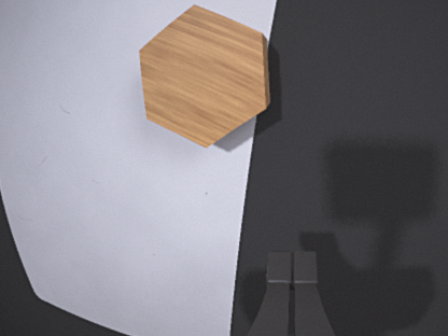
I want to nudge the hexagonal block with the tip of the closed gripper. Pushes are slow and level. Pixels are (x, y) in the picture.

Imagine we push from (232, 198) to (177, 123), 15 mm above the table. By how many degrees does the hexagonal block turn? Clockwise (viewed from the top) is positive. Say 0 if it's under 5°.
14
